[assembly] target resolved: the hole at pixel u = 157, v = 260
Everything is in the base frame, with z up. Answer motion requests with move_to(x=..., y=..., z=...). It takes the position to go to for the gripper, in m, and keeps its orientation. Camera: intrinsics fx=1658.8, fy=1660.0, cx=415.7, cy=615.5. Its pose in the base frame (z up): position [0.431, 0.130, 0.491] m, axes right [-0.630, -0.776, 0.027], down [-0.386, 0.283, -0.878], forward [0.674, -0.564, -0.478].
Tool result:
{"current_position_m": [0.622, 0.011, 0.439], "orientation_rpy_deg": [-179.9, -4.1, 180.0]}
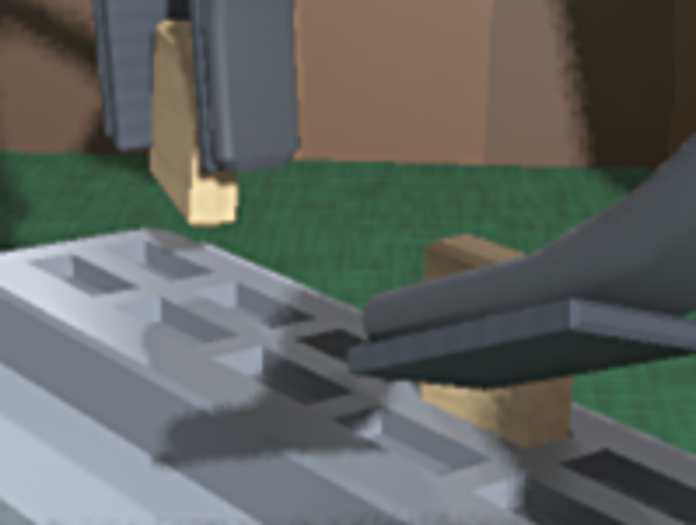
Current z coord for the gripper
0.439 m
